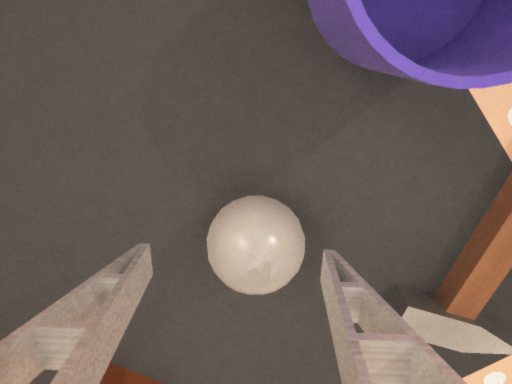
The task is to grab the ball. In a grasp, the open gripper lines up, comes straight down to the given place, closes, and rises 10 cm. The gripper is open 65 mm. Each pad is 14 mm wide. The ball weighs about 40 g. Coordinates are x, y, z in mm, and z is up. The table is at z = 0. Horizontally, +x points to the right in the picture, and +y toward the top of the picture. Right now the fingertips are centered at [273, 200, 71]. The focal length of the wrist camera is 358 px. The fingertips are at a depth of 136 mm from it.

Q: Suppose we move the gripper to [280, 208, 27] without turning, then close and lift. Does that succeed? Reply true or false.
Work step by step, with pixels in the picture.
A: Open fingertips: [191, 195] and [325, 199]
Their height above the table: 27 mm
Way in: clear.
The fingers overlap it by 13 mm from their tips.
They meet a corner or a slope.
That's too steep for friction to hold.
Answer: false

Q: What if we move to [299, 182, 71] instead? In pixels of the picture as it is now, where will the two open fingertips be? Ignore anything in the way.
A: [219, 297] and [383, 303]

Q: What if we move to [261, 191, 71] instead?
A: [122, 277] and [287, 283]
